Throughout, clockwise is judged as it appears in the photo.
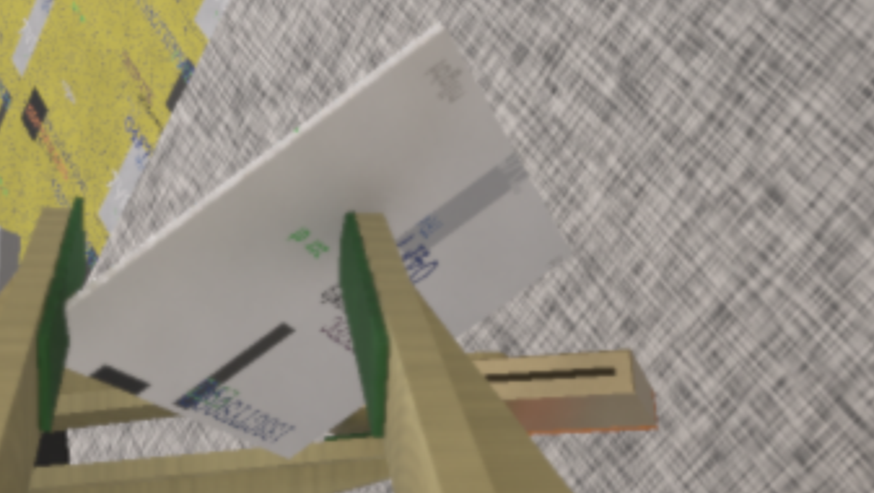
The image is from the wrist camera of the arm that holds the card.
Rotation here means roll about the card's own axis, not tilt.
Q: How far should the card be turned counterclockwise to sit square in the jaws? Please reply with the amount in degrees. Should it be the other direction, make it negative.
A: -32

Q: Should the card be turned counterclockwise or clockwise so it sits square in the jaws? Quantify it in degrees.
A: Clockwise, 32°
